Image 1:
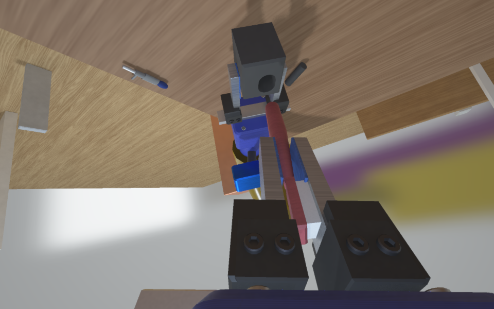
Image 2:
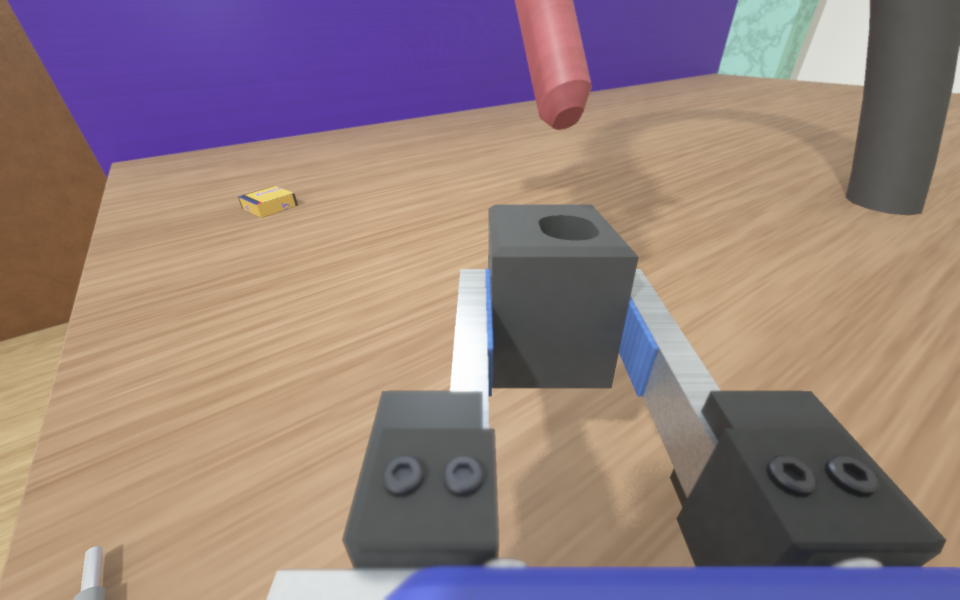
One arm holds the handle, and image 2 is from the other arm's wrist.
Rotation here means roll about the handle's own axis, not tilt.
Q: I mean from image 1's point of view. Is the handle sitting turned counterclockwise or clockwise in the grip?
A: Counterclockwise
